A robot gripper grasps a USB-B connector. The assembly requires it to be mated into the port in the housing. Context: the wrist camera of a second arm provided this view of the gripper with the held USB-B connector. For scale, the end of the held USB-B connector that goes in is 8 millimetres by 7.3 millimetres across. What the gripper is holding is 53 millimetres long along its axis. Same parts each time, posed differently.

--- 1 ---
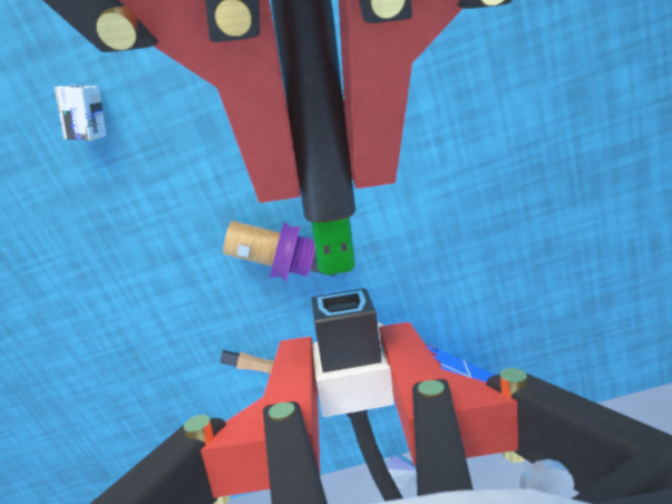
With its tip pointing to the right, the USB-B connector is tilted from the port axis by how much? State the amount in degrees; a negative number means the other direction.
0

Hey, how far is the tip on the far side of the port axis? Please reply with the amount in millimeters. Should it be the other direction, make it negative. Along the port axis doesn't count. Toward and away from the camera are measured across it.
0

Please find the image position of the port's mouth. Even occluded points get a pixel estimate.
(341, 303)

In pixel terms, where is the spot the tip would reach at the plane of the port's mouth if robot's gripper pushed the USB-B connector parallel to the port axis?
(341, 303)

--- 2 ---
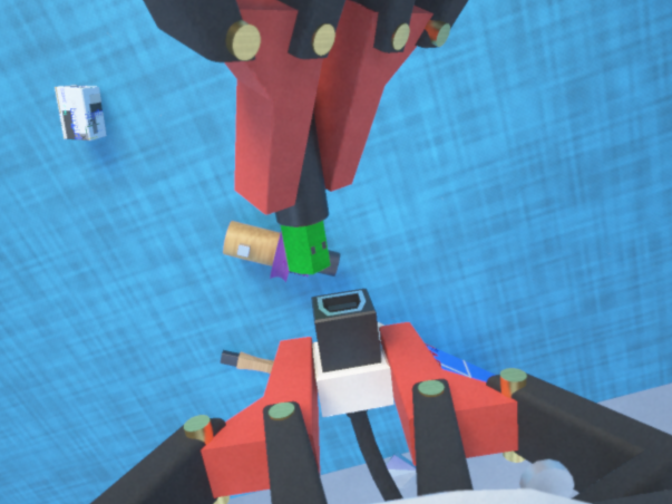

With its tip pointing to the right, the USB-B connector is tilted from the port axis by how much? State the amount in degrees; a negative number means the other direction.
1

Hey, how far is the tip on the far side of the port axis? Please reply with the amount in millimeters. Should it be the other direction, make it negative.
10

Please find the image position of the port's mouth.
(341, 303)

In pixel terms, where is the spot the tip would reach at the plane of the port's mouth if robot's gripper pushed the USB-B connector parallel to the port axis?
(314, 288)

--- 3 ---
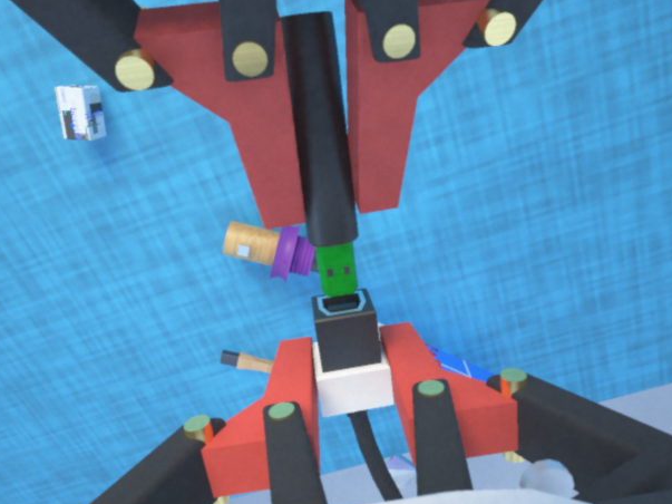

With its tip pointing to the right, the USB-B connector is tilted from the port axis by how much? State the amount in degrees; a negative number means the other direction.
0

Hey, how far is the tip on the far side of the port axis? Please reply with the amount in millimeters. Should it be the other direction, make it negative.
0

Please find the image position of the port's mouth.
(341, 303)

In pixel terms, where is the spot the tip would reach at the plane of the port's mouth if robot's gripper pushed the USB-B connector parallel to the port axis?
(341, 302)

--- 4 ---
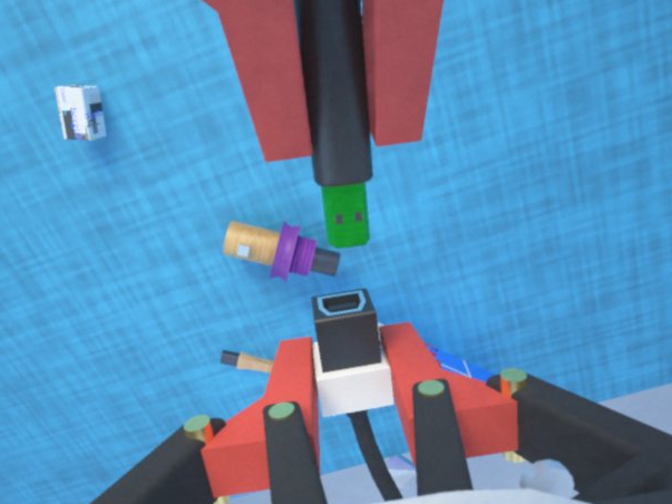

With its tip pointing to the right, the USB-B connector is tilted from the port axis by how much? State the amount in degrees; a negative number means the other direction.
-1

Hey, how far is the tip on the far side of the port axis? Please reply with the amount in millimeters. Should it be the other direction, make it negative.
-8

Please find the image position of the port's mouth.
(341, 303)

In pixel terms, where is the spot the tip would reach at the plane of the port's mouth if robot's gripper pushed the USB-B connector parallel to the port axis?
(358, 318)

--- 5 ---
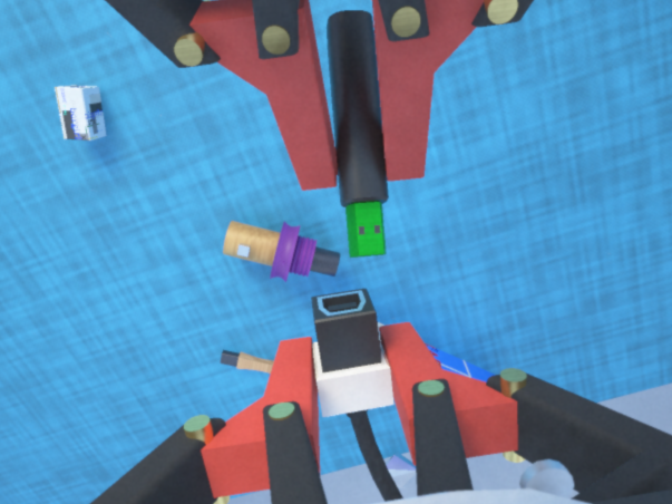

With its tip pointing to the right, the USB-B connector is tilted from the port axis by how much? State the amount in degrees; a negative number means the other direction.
-2

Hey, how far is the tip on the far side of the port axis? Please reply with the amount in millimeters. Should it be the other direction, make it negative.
6

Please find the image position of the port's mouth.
(341, 303)

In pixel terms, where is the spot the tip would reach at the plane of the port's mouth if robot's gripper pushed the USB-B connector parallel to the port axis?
(372, 287)
